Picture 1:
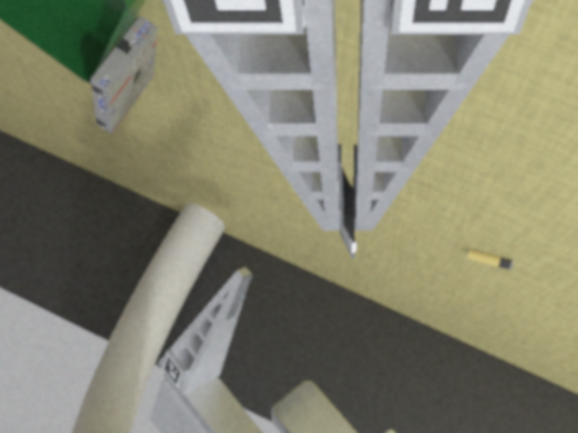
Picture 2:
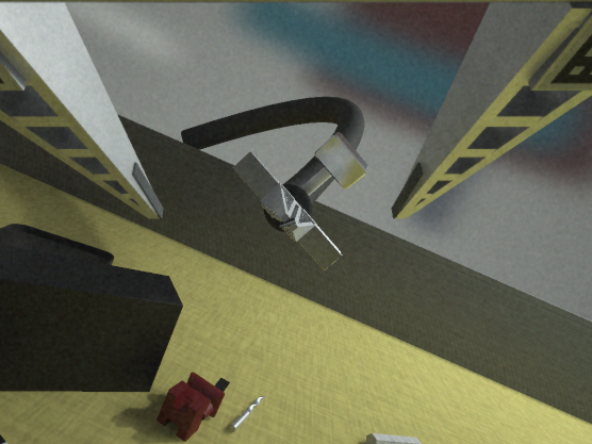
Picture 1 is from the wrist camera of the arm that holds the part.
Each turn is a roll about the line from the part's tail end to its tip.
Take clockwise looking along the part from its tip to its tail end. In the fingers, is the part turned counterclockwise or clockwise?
clockwise
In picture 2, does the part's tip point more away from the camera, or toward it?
toward
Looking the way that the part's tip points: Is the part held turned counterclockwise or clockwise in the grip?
counterclockwise
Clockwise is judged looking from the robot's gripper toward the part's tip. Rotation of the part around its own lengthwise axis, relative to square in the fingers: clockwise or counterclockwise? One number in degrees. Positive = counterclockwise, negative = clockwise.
23
